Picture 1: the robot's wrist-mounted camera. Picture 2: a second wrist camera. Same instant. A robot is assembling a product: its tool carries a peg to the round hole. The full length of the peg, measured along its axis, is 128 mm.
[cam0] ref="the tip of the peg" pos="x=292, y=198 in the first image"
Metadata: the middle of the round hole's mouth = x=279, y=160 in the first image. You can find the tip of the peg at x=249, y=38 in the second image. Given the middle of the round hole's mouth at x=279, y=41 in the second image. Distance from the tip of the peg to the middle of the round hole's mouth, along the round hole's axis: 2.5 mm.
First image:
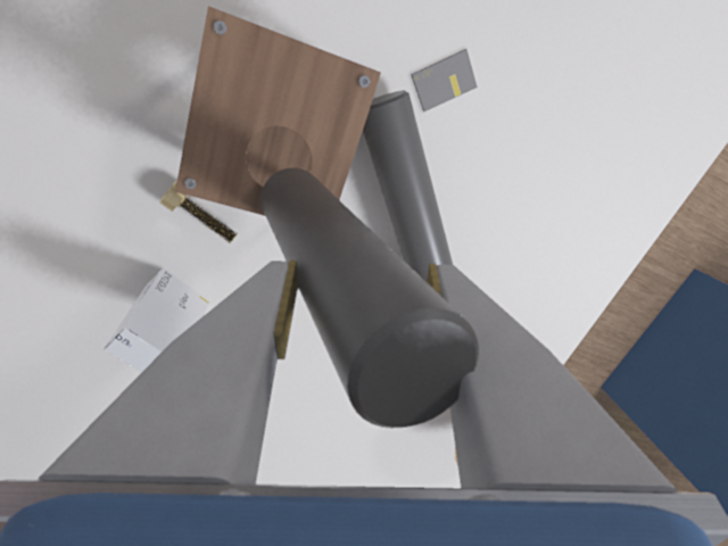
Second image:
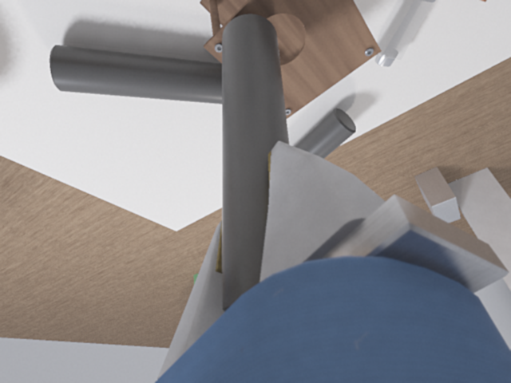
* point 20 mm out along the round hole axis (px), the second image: x=287, y=63

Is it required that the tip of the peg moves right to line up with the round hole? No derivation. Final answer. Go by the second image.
yes

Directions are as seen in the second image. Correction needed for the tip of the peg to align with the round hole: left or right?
right
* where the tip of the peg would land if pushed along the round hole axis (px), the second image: x=248, y=35

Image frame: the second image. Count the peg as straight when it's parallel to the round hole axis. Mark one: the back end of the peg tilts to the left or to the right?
left

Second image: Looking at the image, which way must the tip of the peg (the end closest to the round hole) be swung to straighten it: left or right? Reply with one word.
left
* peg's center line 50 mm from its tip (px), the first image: x=319, y=237
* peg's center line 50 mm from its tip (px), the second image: x=254, y=118
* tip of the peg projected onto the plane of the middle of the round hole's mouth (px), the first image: x=292, y=197

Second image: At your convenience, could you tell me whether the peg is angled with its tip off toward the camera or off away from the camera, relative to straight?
Toward

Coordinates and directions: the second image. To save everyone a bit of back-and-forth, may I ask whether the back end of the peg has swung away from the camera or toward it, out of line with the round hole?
Away

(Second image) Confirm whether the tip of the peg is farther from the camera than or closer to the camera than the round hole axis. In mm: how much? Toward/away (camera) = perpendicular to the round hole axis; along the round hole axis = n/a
closer, 9.1 mm

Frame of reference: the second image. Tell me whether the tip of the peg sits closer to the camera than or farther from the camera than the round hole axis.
closer
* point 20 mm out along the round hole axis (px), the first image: x=277, y=170
